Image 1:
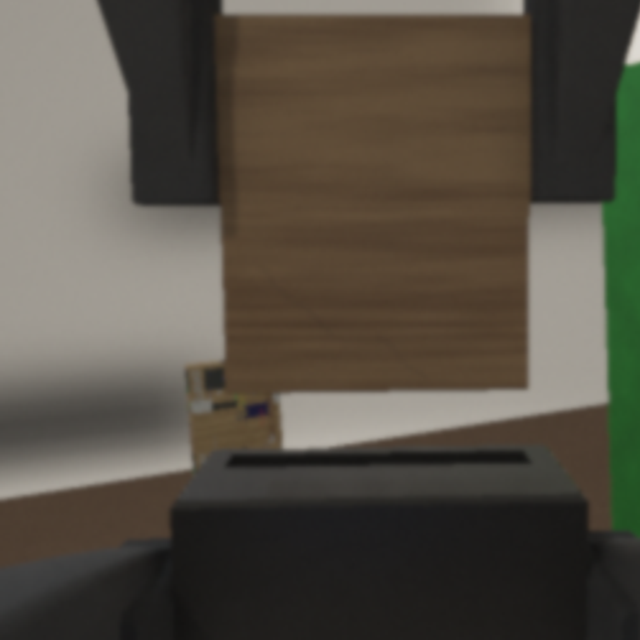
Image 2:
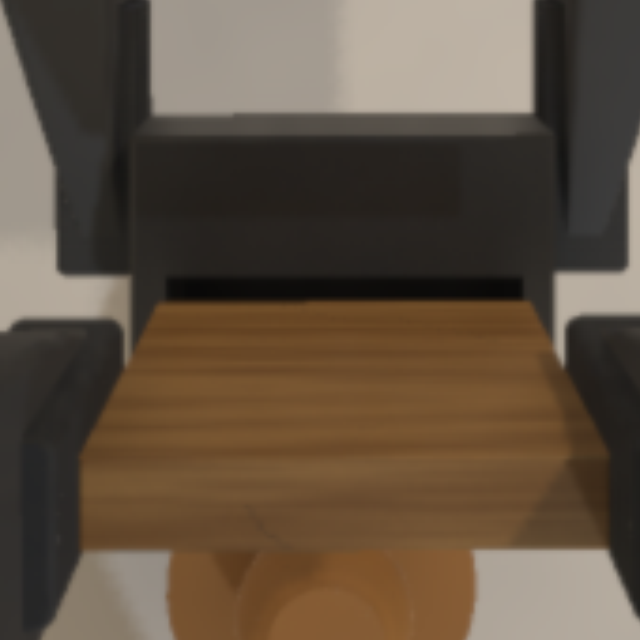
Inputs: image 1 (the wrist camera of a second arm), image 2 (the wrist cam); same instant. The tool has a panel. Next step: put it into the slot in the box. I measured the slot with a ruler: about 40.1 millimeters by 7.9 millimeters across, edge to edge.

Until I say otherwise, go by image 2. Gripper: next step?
It's lined up and straight, so guide it straight in.

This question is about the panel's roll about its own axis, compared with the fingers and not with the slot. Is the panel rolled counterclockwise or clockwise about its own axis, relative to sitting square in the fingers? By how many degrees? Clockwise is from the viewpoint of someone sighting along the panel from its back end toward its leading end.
0°

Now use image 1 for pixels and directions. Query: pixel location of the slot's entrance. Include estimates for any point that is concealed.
(378, 458)

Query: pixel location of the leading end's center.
(377, 388)

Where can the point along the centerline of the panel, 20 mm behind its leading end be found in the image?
(376, 236)

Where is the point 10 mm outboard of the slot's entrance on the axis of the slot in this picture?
(377, 384)

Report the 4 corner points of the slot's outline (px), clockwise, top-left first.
(232, 454), (523, 449), (532, 463), (223, 468)

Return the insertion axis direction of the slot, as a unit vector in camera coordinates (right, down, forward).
[0.01, 0.99, 0.11]

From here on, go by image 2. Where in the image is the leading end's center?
(344, 334)

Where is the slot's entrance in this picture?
(344, 311)

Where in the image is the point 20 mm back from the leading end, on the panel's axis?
(344, 391)

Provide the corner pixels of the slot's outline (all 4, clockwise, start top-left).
(165, 277), (522, 275), (522, 346), (165, 348)

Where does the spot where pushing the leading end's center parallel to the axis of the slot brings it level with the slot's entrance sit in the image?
(344, 311)

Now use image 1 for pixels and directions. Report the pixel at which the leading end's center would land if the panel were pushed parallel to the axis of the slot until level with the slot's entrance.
(378, 458)
